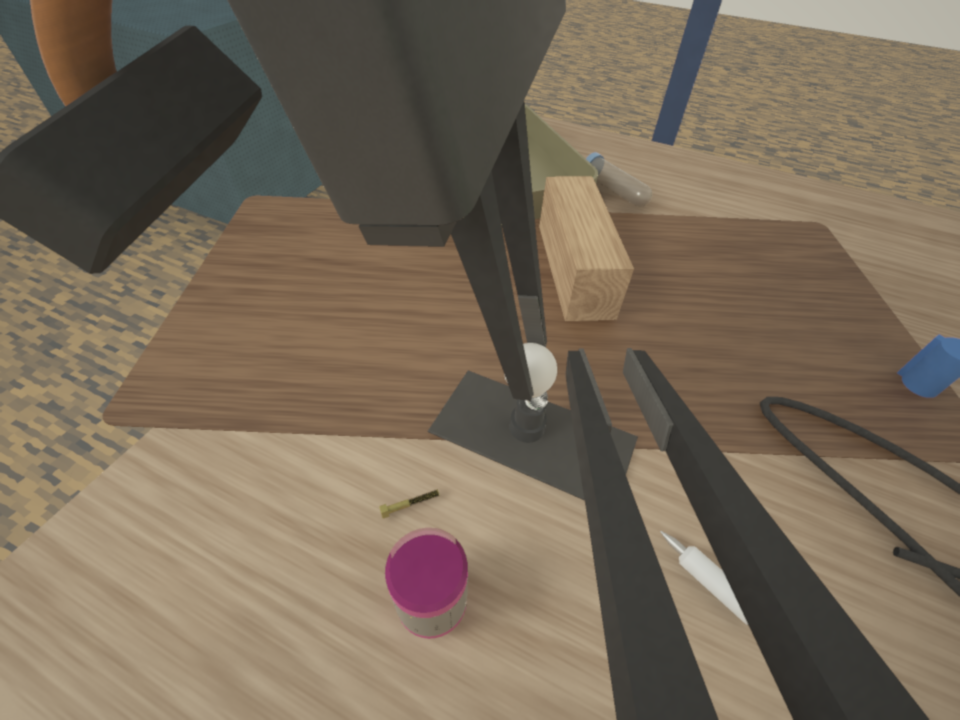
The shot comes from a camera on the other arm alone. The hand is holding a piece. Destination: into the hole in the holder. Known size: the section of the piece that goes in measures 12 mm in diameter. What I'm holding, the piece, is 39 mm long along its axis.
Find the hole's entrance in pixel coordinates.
[531, 403]

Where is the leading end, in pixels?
[536, 400]

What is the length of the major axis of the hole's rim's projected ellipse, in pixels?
25 px

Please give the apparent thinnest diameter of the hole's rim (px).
20 px

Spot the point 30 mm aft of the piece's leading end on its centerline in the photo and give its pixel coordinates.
[529, 365]

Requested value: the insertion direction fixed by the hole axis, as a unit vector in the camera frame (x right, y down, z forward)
[-0.03, 0.65, 0.76]

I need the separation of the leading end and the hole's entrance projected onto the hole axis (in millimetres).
5 mm

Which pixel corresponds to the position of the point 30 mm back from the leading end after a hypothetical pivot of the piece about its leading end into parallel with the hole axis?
[544, 362]

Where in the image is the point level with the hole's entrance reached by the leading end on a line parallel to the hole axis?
[535, 405]

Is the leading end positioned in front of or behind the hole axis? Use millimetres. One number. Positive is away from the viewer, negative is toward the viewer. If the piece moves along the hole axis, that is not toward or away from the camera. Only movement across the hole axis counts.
-1

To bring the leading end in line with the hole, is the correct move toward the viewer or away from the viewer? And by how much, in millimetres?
away, 1 mm

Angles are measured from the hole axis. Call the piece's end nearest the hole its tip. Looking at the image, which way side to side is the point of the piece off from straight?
Right

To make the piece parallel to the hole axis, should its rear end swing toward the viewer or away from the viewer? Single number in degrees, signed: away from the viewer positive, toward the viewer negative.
+6.0

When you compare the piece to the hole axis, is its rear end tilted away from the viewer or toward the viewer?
toward
